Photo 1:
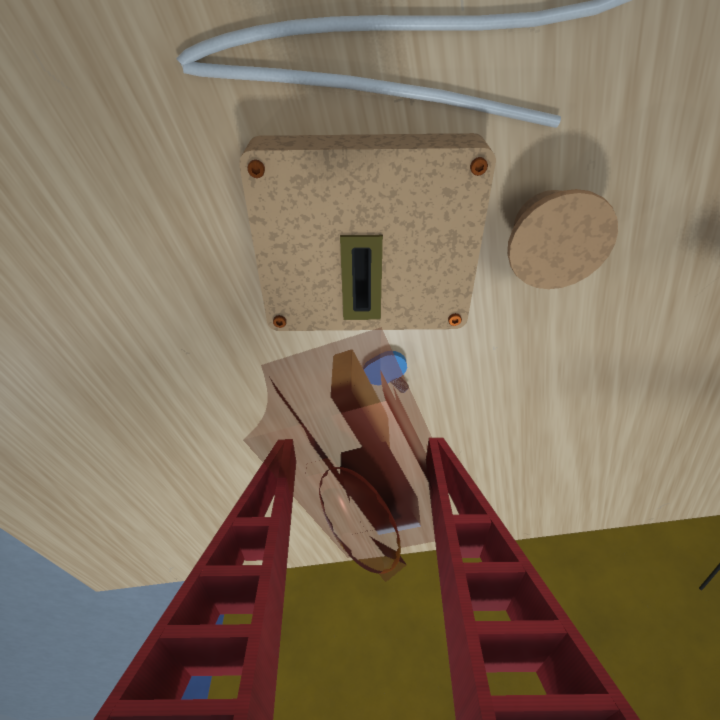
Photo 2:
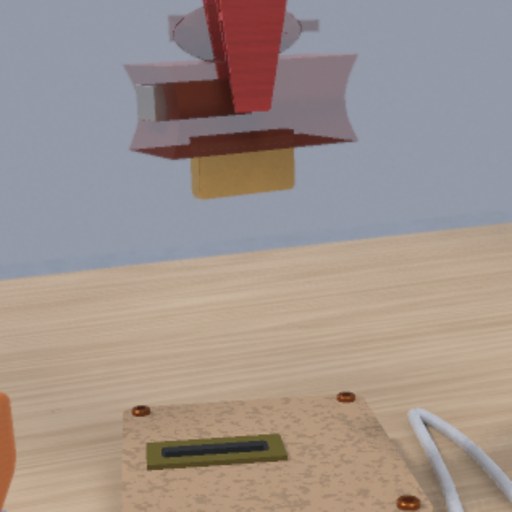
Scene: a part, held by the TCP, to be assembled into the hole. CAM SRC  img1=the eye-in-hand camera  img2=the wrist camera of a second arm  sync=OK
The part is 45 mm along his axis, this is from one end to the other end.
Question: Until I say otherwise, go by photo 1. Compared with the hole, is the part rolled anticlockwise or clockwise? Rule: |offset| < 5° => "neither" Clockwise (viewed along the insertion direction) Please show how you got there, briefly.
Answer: Across its tip, its midline runs from (353,388) to (370,383)
Matched to the hole, that would run from (353,386) to (371,385)
So it's rolled about 21° anticlockwise
Answer: anticlockwise
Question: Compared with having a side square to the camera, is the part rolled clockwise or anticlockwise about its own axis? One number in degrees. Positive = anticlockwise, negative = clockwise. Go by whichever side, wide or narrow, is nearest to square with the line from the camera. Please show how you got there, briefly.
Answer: Across its tip, its midline runs from (353,388) to (370,383)
Square to the camera, that would run from (353,386) to (371,385)
So it's rolled about 21° anticlockwise
Answer: 21
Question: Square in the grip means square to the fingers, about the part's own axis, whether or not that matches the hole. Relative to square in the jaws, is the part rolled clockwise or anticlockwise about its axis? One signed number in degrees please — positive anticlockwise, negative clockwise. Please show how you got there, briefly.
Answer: Across its tip, its midline runs from (353,388) to (370,383)
Square in the fingers, that would run from (353,386) to (371,385)
So it's rolled about 21° anticlockwise
Answer: 21
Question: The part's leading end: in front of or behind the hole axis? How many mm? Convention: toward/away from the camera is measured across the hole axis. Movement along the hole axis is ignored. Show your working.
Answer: Photo 1: tip at (362,386), hole at (361,281)
Photo 2: tip at (244,193), hole at (215,448)
Let g be the gap along the axis, d the offset away from photo 1's camera, and s the offset to the right in photo 1
s ≈ -0.3 mm
In photo 1 it looks 26.9 mm out along the axis: 0.52 g + 0.85 d = 26.9
In photo 2 it looks 62.9 mm out along the axis: 0.92 g - 0.03 d - 0.39 s = 62.9
Solving: g = 67.9 mm, d = -9.9 mm
Answer: 9.9 mm in front
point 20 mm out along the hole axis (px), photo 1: (362,311)
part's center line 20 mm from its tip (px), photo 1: (362,447)
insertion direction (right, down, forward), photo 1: [-0.01, -0.66, 0.75]
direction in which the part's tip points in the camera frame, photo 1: [0.00, -0.66, 0.75]
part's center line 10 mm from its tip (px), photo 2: (242,152)
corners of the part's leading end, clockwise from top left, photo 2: (194,197), (283,186), (292,189), (202,199)
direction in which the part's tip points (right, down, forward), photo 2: [0.05, 0.96, 0.29]
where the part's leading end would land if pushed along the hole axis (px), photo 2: (252,445)
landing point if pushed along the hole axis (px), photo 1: (360,257)
